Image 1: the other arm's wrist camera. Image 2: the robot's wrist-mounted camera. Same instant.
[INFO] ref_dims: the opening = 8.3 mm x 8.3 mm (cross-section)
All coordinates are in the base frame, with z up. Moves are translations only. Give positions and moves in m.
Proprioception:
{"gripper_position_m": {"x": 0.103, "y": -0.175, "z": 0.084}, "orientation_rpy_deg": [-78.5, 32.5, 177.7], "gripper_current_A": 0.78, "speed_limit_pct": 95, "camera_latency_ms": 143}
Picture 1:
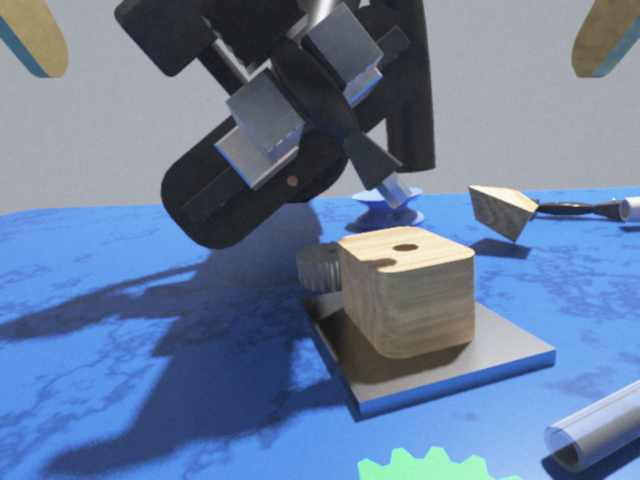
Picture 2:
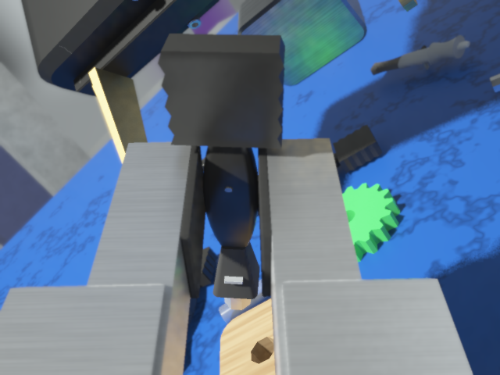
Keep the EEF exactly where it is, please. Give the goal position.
{"x": 0.103, "y": -0.175, "z": 0.084}
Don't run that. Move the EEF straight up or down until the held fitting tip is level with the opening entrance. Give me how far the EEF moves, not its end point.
{"x": 0.000, "y": 0.000, "z": -0.016}
